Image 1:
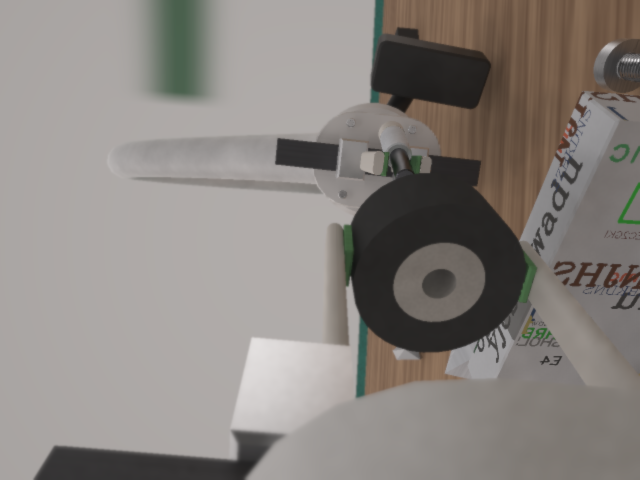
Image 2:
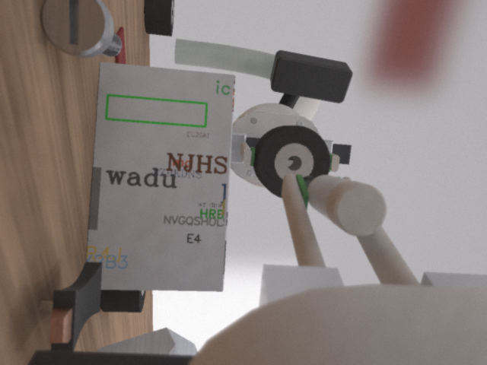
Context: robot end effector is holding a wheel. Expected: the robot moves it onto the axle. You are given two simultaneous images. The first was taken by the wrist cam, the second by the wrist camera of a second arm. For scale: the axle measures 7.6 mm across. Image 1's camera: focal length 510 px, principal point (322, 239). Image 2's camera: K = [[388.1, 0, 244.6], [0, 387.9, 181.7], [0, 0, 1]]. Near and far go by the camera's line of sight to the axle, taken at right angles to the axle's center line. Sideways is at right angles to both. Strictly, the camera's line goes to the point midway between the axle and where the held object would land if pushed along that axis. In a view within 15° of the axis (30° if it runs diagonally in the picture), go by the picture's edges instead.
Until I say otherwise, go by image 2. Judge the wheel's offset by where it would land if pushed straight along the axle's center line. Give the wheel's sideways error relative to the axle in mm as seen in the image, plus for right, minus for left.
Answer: +5.1 mm

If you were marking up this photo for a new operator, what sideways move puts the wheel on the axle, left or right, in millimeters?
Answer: Left, 5.1 mm

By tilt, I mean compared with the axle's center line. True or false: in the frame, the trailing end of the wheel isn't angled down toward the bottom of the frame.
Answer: True

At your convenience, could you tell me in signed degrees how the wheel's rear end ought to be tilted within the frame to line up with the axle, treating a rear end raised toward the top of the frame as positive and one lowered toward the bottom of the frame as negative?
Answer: -3°

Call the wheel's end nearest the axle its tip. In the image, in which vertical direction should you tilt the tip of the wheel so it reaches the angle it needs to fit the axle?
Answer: Up

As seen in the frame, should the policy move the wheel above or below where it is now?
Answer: Below

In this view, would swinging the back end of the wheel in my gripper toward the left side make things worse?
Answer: Yes

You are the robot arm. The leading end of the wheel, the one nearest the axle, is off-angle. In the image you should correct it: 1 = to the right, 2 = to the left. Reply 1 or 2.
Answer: 2
